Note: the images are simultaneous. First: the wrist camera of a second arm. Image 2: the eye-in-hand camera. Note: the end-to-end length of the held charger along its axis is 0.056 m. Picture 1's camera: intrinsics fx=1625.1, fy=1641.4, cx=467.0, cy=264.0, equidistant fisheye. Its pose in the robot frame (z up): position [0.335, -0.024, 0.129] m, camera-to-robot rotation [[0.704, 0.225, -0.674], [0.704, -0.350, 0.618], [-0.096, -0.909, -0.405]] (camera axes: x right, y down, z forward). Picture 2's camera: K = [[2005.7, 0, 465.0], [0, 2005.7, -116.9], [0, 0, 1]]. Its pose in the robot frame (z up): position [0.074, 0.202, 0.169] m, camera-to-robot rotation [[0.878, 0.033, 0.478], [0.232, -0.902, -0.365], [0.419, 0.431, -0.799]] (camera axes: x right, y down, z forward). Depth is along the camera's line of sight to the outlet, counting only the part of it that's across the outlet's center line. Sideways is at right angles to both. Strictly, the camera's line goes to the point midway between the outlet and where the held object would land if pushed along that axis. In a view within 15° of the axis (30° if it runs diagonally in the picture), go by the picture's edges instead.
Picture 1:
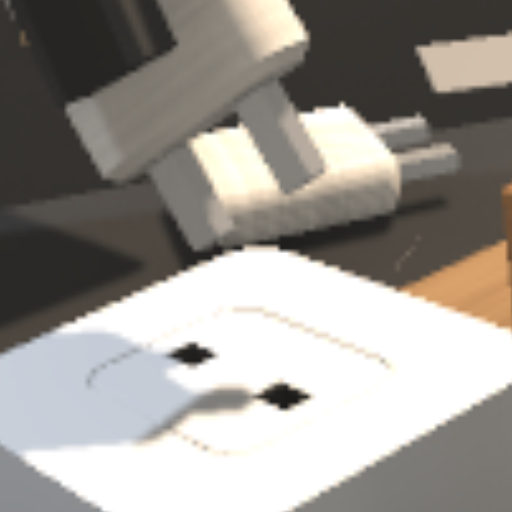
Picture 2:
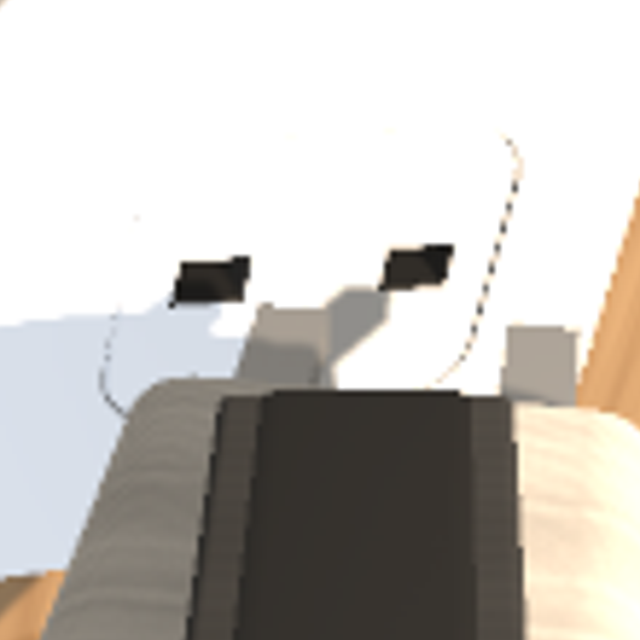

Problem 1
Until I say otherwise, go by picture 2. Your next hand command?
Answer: Tilt the held charger's back end 27 degrees to the right and 16 degrees away from the viewer, pivoting on its leading end. Roll it 14 degrees clockwise, as seen from its back end. Move the held charger 5.1 mm to the left and 8.0 mm away from the viewer. Then guide it straight in.
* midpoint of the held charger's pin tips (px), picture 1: [260, 213]
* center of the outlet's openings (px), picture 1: [236, 374]
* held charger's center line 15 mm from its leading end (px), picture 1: [208, 123]
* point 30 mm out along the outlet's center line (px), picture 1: [202, 181]
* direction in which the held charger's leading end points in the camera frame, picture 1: [0.50, 0.86, 0.05]
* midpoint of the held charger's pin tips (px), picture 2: [418, 330]
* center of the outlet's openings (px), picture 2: [317, 274]
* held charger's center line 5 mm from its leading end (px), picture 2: [411, 367]
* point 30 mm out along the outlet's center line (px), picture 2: [442, 478]
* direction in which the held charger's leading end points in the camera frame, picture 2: [0.11, -0.43, 0.90]
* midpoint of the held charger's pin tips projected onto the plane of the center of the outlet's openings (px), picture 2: [328, 193]
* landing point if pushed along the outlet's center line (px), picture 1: [281, 348]
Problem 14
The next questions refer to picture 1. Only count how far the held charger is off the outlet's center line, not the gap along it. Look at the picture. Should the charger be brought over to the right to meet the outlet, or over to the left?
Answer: left
